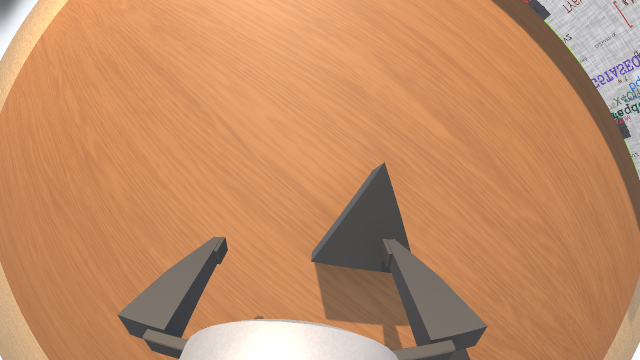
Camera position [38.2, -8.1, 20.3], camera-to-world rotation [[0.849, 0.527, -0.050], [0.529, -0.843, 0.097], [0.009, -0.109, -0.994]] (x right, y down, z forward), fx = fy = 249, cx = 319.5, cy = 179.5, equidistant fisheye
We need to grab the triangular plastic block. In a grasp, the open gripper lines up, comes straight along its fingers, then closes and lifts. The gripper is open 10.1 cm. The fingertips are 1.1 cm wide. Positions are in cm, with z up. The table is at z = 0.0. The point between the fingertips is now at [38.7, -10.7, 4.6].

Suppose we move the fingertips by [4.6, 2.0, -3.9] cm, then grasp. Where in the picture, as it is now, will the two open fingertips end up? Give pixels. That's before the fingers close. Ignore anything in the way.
[304, 248] and [425, 244]

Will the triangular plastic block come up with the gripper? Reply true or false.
true

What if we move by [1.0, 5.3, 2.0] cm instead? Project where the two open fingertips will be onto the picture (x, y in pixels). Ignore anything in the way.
[275, 179] and [444, 180]

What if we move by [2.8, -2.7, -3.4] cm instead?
[254, 283] and [381, 283]
